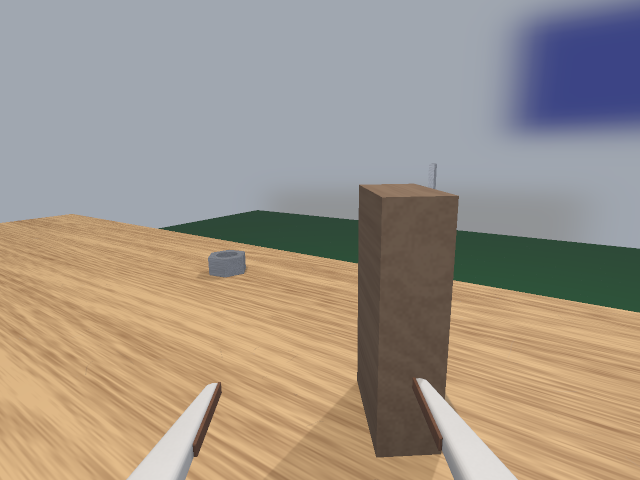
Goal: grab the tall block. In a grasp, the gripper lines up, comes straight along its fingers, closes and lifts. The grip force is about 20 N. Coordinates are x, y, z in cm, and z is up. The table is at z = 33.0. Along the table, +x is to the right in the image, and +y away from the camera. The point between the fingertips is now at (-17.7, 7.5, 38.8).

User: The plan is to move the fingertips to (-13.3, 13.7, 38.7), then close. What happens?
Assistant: It's held firmly, and lifts cleanly.

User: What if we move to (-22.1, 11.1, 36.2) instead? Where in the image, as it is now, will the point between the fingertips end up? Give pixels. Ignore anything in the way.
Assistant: (217, 389)

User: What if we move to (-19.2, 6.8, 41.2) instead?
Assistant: (265, 328)

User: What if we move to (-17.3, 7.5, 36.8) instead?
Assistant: (329, 435)
